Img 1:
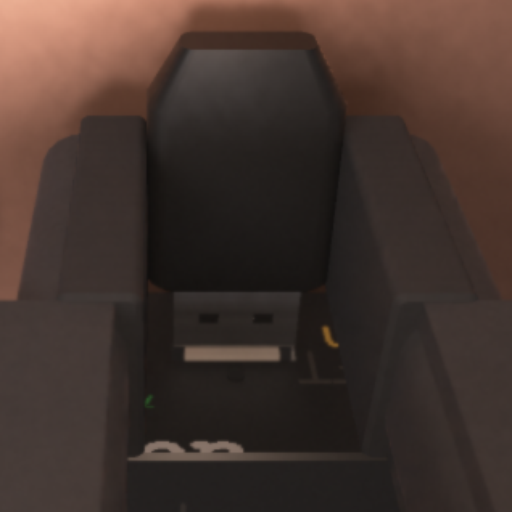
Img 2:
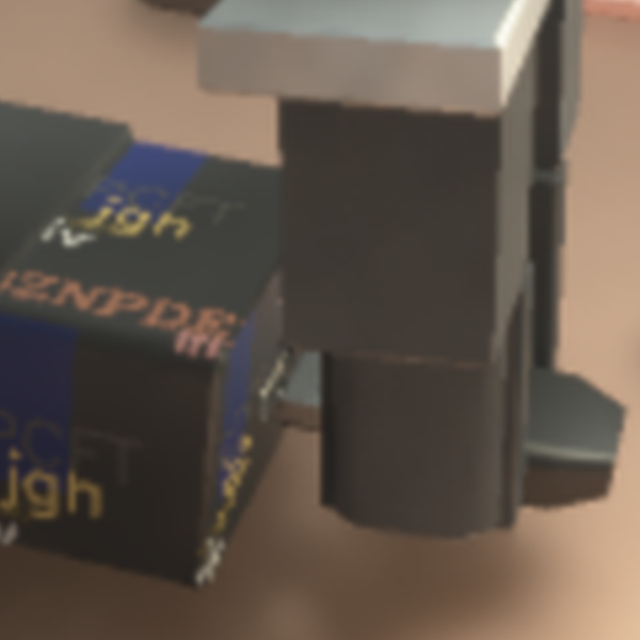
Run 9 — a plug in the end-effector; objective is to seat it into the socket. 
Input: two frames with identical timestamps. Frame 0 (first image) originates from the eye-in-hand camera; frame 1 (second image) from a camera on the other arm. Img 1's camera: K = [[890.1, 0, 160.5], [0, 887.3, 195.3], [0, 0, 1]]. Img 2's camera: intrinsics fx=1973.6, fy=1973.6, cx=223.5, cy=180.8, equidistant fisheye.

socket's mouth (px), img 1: (232, 346)
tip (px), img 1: (232, 335)
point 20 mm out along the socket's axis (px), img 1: (239, 201)
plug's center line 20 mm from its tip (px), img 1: (240, 188)
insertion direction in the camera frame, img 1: [0.00, 0.86, 0.50]
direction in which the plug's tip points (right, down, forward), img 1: [0.00, 0.86, 0.50]
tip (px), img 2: (291, 385)
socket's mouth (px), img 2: (278, 381)
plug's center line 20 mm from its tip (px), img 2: (469, 422)
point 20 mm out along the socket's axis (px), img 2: (455, 418)
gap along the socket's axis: 2 mm
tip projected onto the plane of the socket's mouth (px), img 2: (278, 382)
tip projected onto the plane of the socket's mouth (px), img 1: (232, 345)
